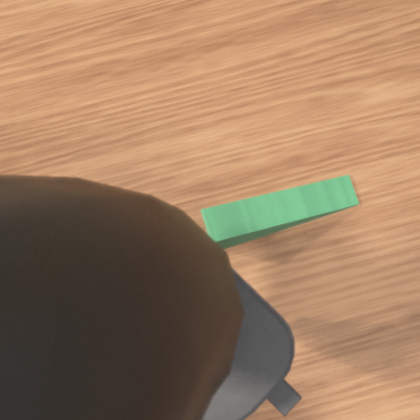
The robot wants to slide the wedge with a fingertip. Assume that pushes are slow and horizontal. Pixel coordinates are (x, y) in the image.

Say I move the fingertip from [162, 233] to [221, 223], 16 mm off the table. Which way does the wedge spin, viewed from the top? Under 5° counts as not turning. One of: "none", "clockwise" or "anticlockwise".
none
